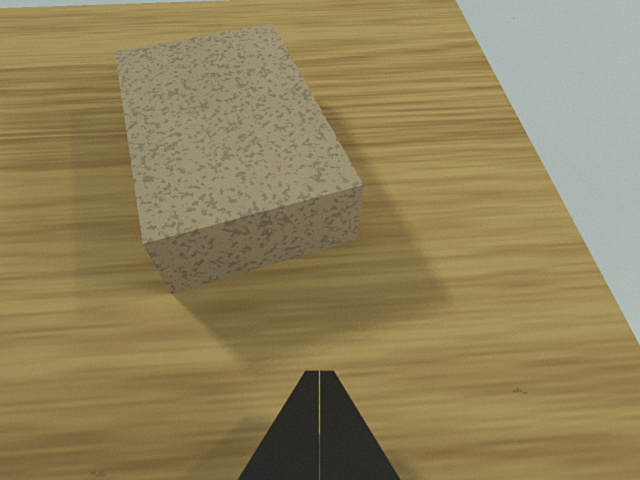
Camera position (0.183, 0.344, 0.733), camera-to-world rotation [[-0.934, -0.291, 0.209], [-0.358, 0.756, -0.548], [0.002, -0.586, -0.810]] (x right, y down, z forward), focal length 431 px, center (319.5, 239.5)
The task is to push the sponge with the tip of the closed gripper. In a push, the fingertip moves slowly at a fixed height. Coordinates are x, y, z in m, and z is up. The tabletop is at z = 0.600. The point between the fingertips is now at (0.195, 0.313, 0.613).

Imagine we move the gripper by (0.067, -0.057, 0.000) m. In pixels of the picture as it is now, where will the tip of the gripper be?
(206, 187)

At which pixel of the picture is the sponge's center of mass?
(228, 139)

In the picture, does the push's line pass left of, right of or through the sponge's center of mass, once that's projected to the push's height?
Left of it

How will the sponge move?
It slides, and turns clockwise by about 15° (seen from above).
